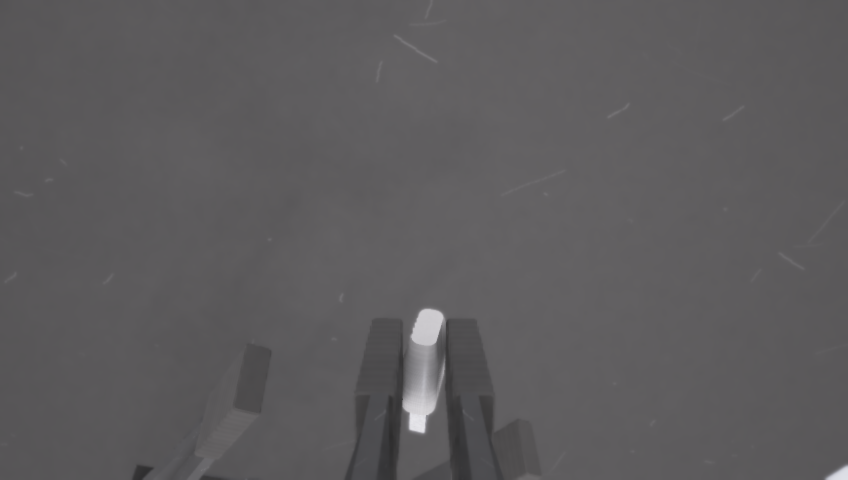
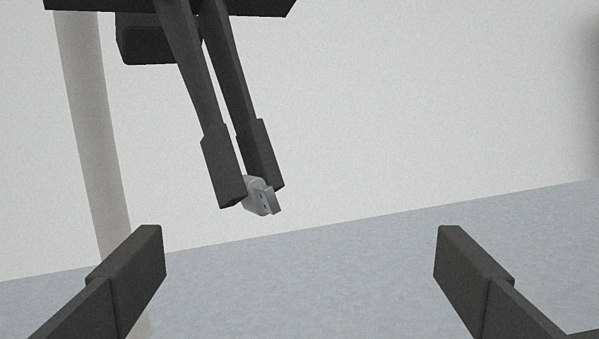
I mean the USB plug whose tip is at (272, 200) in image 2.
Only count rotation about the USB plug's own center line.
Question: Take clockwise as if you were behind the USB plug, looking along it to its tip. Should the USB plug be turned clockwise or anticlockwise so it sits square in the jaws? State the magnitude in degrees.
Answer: anticlockwise, 13.0°
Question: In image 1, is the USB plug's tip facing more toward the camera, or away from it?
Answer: away
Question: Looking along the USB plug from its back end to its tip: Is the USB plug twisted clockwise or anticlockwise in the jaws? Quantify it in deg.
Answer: clockwise, 13.0°
